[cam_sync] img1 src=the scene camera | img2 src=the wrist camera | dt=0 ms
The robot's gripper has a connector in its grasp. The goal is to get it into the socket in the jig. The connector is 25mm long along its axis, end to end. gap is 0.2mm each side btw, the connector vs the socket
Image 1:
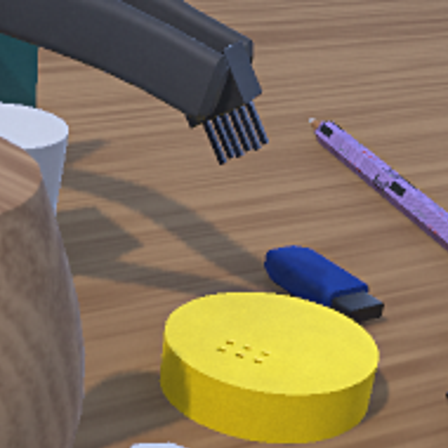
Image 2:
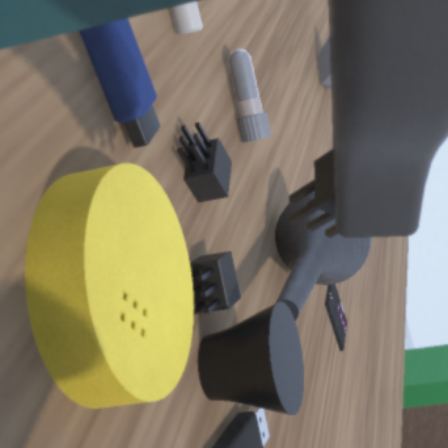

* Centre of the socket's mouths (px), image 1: (243, 351)
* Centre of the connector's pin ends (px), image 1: (244, 153)
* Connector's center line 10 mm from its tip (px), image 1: (228, 115)
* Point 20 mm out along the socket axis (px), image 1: (254, 280)
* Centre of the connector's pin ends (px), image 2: (309, 216)
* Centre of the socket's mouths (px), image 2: (134, 314)
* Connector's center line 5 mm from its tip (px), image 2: (324, 208)
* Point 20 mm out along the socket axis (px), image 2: (213, 302)
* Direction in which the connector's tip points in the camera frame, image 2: [-0.63, 0.44, 0.64]
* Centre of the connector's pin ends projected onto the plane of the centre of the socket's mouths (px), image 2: (116, 250)
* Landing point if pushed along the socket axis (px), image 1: (221, 323)

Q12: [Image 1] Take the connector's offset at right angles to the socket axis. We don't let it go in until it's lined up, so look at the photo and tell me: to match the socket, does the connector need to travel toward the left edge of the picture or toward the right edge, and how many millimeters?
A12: Toward the right edge, 7.1 mm

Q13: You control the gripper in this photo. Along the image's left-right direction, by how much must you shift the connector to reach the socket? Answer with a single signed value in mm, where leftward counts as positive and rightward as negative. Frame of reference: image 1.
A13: -7.1 mm

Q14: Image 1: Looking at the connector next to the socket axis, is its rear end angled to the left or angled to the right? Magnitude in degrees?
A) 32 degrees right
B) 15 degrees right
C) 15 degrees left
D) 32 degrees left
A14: D

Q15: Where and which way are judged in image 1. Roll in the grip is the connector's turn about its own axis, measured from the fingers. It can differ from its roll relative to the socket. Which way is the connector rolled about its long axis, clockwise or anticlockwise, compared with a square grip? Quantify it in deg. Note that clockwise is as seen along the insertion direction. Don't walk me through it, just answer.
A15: 0 degrees

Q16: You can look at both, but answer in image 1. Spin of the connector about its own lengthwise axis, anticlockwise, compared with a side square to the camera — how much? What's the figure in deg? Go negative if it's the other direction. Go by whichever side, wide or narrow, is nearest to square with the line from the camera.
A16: -28

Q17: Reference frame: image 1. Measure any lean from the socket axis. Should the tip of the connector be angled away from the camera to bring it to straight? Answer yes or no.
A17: yes

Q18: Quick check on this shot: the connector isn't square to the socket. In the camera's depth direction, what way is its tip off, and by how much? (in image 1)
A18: Toward the camera, 12°

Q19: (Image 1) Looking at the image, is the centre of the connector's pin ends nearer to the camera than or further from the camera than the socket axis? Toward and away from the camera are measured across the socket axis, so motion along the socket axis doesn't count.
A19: Further

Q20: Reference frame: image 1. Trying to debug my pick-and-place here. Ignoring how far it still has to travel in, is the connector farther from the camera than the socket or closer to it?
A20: Farther
